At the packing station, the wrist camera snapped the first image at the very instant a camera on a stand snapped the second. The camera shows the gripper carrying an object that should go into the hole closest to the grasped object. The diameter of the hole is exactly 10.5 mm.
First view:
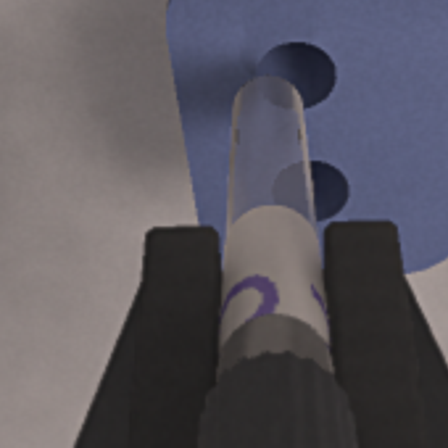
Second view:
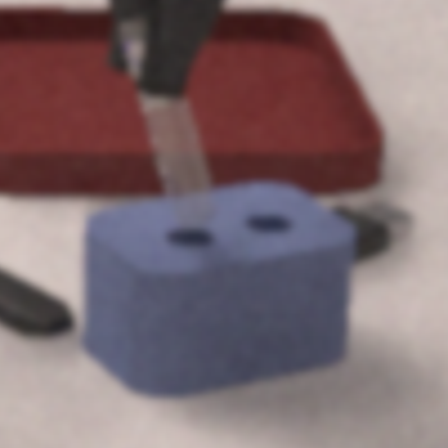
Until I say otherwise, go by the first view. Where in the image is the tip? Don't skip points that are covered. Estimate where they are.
[267, 107]

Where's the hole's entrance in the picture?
[296, 76]

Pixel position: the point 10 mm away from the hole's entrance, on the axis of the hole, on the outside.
[299, 136]

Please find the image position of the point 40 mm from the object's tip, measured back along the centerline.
[274, 343]

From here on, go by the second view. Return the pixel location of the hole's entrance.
[190, 237]

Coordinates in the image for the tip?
[197, 218]

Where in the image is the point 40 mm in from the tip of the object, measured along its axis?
[148, 46]

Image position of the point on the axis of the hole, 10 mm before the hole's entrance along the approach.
[192, 192]

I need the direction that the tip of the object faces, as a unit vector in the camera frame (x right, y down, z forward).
[0.19, 0.84, 0.51]

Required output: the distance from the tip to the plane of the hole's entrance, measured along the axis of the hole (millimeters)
6 mm

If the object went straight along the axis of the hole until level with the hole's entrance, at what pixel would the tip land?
[196, 244]

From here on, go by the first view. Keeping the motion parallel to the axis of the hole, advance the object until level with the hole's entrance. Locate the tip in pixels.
[267, 74]

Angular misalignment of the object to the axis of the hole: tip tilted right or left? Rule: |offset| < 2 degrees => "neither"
neither

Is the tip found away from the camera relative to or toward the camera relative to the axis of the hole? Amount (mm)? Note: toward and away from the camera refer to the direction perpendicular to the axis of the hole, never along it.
0 mm

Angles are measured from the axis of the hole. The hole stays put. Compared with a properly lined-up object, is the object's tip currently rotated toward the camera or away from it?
The tip is rotated 17° away from the camera.

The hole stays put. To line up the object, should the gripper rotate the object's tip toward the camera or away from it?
Rotate the tip 17° toward the camera.
